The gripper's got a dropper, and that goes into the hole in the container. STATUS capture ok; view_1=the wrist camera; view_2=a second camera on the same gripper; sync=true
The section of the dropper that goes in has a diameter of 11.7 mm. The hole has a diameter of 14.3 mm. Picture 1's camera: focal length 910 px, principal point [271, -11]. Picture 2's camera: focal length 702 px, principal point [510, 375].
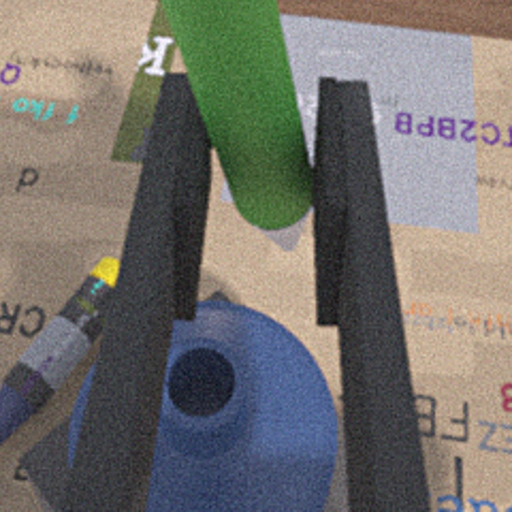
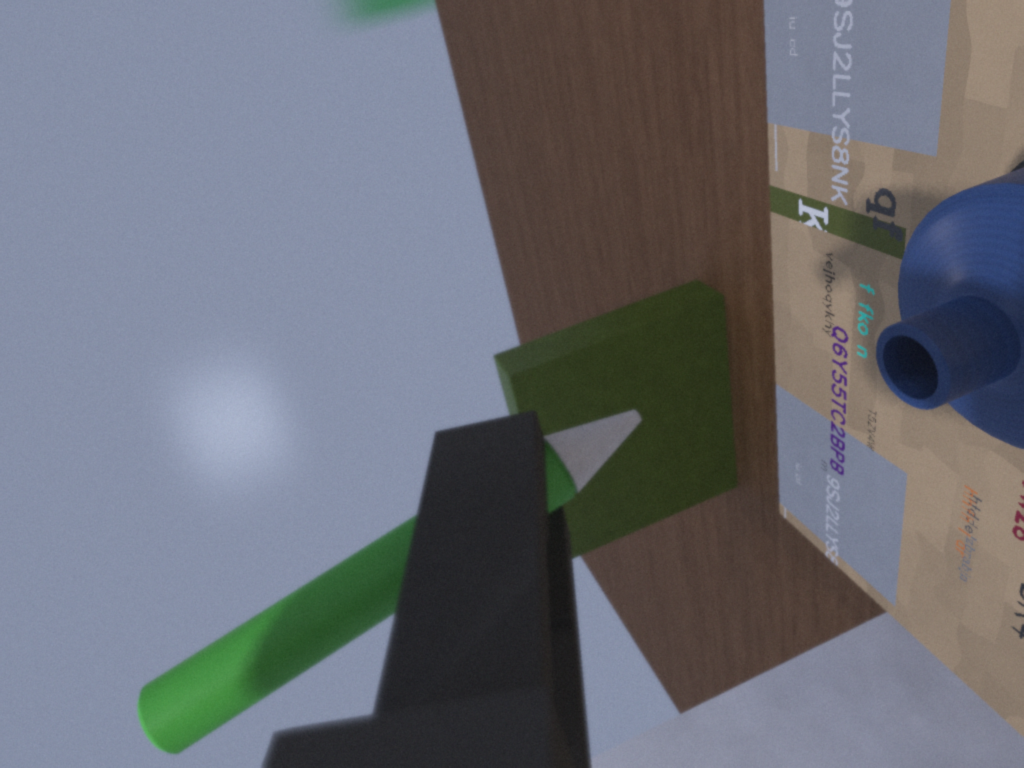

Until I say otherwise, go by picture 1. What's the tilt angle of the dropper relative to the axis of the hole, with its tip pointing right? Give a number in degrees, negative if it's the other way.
10
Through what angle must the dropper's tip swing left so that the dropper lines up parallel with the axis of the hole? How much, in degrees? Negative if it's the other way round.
10
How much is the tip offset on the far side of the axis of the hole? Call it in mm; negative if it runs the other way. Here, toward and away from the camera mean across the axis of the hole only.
-2.9
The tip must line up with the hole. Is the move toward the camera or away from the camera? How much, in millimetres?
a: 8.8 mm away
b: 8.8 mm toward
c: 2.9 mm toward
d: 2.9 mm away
d
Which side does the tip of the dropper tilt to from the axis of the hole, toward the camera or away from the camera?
away
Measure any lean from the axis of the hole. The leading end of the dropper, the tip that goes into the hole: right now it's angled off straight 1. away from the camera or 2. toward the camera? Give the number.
1
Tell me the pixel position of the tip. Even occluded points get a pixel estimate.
[289, 245]
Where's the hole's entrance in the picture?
[201, 381]
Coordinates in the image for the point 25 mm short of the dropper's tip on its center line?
[266, 164]
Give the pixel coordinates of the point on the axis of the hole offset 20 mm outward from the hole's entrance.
[198, 340]
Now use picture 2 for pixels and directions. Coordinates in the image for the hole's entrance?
[909, 367]
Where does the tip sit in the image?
[637, 415]
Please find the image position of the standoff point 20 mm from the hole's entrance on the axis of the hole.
[829, 401]
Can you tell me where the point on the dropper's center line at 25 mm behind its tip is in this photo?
[521, 489]
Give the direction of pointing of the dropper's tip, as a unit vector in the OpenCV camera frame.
[0.84, -0.51, 0.16]
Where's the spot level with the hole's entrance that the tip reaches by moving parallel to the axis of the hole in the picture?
[917, 301]
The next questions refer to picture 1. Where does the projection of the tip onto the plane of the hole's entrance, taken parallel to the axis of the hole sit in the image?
[276, 395]
